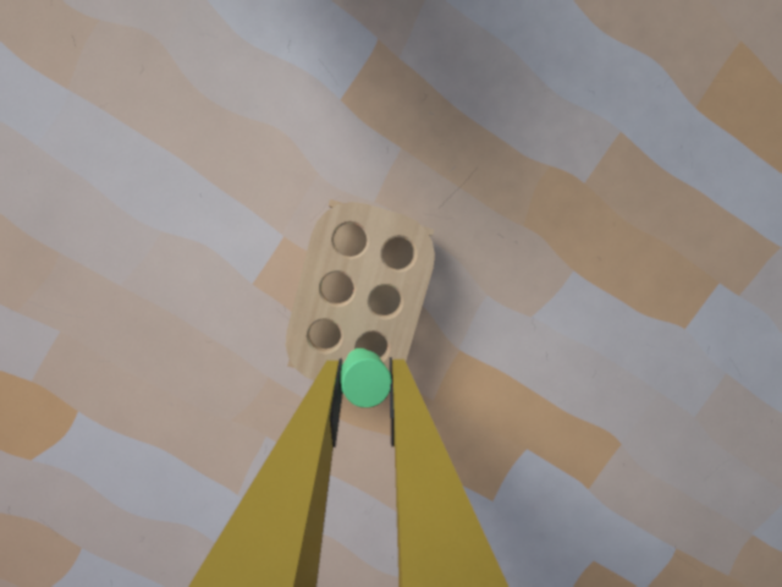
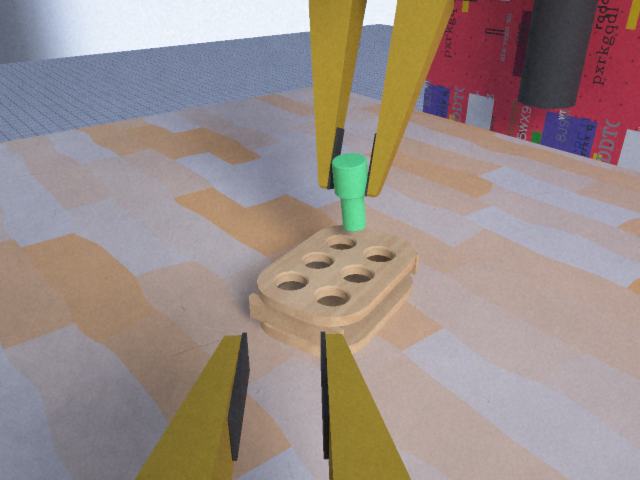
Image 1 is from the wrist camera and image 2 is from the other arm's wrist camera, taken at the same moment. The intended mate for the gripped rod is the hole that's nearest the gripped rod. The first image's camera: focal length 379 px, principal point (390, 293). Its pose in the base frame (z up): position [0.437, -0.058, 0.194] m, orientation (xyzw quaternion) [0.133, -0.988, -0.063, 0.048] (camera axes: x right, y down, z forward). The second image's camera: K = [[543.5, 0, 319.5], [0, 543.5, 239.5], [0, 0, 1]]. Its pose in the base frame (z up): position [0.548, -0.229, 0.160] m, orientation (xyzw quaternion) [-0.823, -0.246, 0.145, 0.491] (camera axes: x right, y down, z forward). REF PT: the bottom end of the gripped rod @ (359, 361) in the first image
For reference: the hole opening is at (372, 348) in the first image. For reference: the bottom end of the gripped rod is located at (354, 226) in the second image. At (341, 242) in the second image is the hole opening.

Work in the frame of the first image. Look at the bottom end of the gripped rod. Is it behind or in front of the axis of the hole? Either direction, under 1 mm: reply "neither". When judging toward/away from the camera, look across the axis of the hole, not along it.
behind

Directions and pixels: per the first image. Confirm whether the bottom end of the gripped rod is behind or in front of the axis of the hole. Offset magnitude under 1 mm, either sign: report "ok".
behind

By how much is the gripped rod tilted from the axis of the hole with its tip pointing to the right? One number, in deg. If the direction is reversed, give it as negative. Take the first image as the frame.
-4

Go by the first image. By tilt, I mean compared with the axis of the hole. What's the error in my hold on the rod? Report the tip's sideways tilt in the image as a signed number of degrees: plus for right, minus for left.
-4°

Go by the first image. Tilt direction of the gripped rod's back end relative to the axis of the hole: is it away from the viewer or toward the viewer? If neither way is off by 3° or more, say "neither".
toward
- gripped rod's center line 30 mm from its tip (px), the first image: (365, 378)
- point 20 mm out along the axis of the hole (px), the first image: (373, 361)
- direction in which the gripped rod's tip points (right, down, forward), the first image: [-0.15, -0.02, 0.99]
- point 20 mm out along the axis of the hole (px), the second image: (342, 207)
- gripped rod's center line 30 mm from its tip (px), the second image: (350, 175)
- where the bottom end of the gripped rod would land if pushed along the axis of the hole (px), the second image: (353, 240)
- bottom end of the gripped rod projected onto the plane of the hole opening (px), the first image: (359, 355)
